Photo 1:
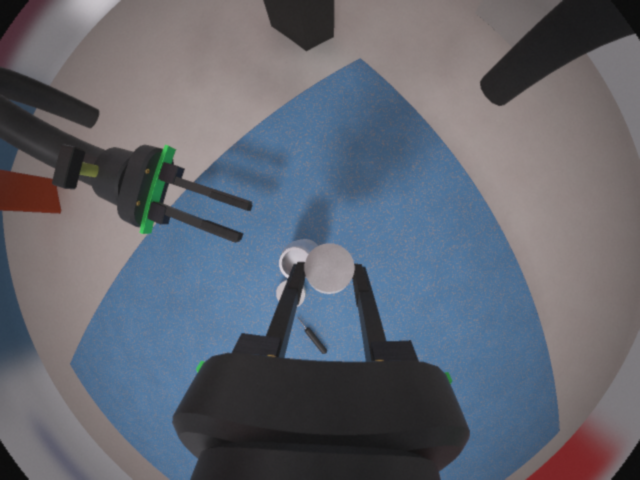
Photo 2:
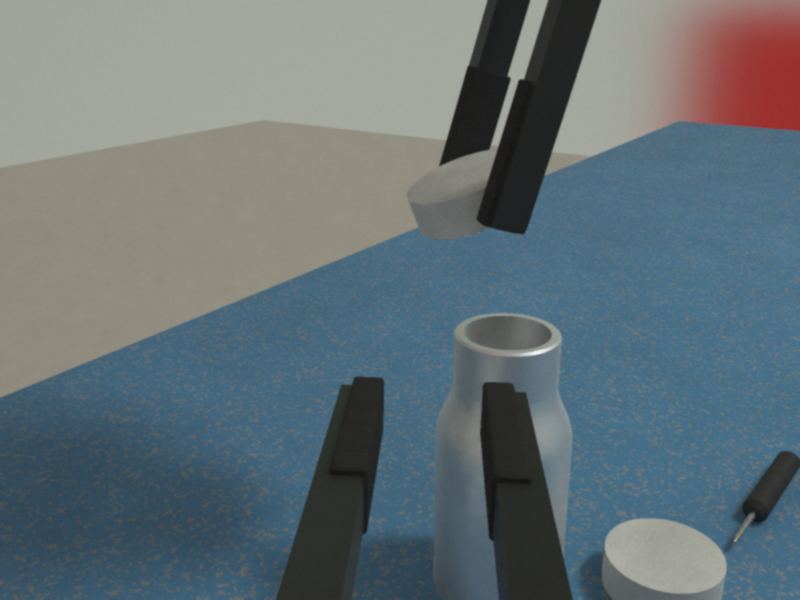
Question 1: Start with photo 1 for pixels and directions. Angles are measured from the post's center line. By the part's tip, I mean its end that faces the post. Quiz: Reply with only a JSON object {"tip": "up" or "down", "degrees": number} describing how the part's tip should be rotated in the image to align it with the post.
{"tip": "up", "degrees": 21}
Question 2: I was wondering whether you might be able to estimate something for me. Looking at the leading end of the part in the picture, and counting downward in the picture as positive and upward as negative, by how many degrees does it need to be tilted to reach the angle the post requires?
-21°
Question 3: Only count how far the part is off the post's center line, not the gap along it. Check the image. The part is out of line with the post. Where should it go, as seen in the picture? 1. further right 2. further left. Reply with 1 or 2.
2
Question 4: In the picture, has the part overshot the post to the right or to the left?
It has overshot to the right.
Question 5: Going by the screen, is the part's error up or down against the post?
The error is down on the screen.
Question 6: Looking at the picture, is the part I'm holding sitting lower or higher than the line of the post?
lower
